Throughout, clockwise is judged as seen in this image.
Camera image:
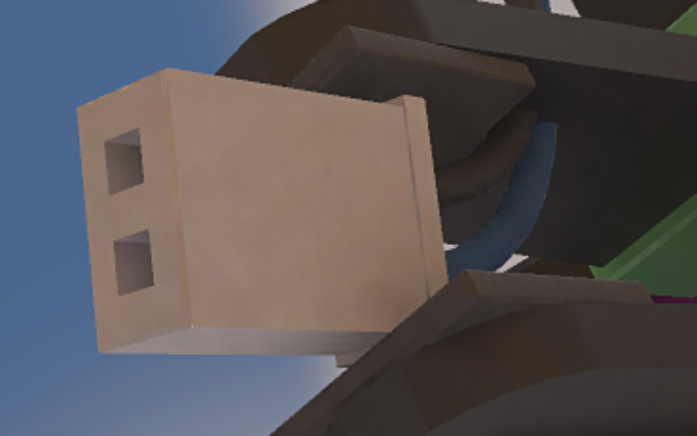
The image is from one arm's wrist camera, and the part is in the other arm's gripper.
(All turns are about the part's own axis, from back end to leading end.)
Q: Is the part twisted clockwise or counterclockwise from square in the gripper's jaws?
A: clockwise
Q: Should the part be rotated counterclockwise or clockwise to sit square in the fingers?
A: counterclockwise
